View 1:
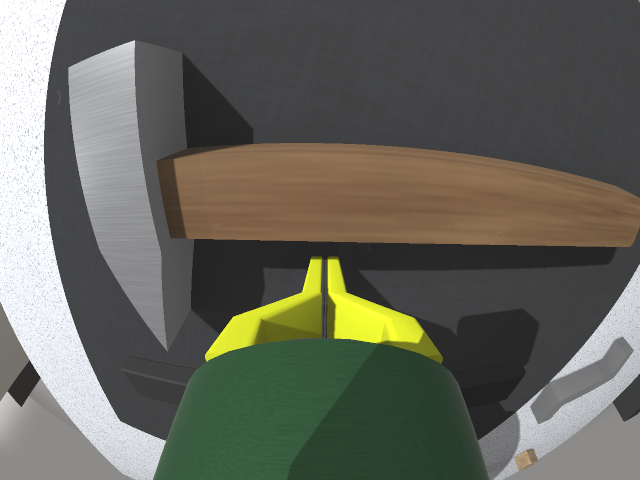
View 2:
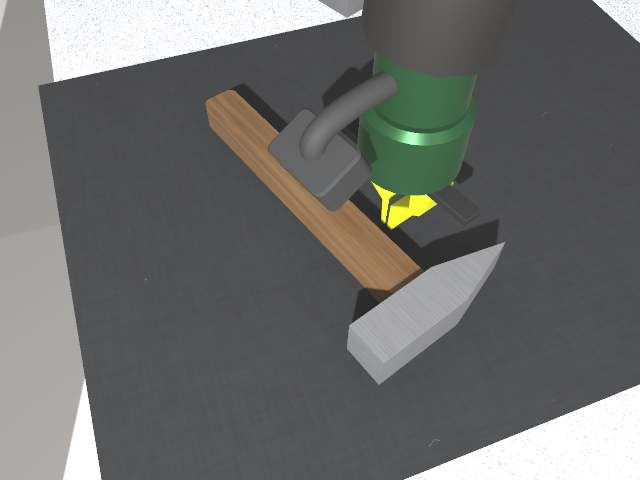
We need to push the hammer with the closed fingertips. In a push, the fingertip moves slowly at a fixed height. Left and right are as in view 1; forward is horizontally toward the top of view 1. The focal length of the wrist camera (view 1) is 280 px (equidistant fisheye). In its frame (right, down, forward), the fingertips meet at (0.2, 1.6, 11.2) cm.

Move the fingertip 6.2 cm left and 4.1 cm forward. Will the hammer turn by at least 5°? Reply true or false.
false
